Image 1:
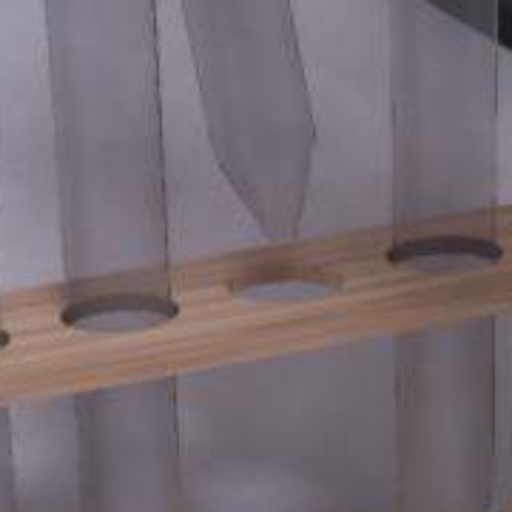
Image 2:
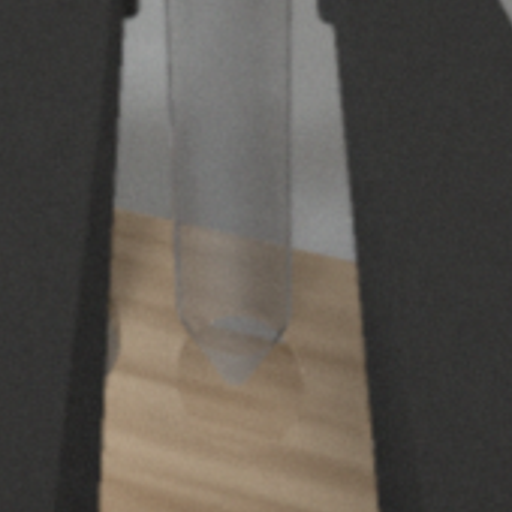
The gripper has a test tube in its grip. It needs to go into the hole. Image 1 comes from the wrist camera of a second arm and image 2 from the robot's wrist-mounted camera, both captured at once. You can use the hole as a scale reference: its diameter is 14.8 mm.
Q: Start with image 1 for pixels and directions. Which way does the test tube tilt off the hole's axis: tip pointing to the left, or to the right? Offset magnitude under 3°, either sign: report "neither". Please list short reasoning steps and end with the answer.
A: Tip at [284, 239]
20 mm back along its center line: [250, 76]
If it were straight, that would be at [279, 76]
The difference has a component of 28.8 px to the left
At about 8.31 px/mm, that's 28.8 / 8.31 = 3.5 mm
Its tail end leans asin(3.5 / 20) = 10° that way, so its tip points to the right
Answer: right

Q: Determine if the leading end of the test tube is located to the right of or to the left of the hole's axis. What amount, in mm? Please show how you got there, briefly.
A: Tip at [284, 239], hole at [284, 283]
Gap along the axis ≈ 5.9 mm
Pushed straight in, it lands at [285, 285]
Its miss has a component of 1.0 px to the right
Scale that way ≈ 8.07 px/mm
Offset = 1.0 / 8.07 = 0.1 mm
Answer: 0.1 mm right

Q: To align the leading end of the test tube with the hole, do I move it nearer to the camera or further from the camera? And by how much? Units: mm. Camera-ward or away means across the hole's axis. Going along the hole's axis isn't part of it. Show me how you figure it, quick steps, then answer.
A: Image 1: tip at [284, 239], hole at [284, 283]
Image 2: tip at [235, 372], hole at [240, 378]
Let g be the gap along the axis, d the offset away from image 1's camera, and s the offset to the right in image 1
s ≈ 0.1 mm
In image 1 it looks 5.3 mm out along the axis: 0.95 g + 0.32 d = 5.3
In image 2 it looks 0.6 mm out along the axis: 0.25 g + 0.77 d - 0.59 s = 0.6
Solving: g = 5.9 mm, d = -1.1 mm
Answer: 1.1 mm further

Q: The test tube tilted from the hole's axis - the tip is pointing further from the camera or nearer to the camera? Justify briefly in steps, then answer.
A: If it were straight, the test tube would be seen about 72° from end-on
It's seen about 91° from end-on
Its tail end leans 91 - 72 = 19° further from the camera, so its tip points nearer to the camera
Answer: nearer
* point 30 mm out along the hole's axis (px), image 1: [276, 40]
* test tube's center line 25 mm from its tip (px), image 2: [231, 213]
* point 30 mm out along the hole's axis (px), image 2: [231, 294]
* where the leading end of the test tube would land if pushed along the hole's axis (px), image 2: [236, 387]
